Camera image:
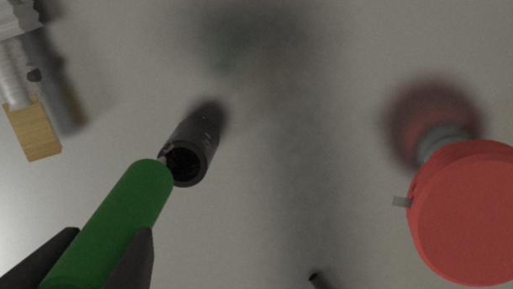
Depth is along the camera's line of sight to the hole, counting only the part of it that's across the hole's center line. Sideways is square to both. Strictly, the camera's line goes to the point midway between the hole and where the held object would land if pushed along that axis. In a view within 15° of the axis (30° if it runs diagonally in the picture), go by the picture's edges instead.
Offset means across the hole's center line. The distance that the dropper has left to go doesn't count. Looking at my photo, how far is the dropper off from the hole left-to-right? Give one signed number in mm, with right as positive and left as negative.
-6 mm

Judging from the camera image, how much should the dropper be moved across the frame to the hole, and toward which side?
6 mm toward the right

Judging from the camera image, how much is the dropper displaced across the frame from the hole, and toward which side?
6 mm toward the left

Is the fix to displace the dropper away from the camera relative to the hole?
Yes
